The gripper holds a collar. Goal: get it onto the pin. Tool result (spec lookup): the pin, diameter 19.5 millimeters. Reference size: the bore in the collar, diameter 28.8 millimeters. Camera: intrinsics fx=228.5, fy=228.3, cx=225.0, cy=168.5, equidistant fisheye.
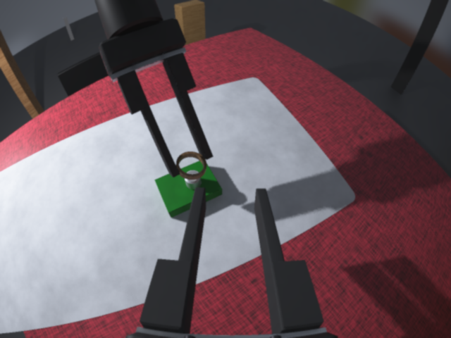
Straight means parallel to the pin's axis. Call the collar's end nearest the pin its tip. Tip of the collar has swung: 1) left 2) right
1

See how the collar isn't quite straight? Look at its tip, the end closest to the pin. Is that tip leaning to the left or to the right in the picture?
Left
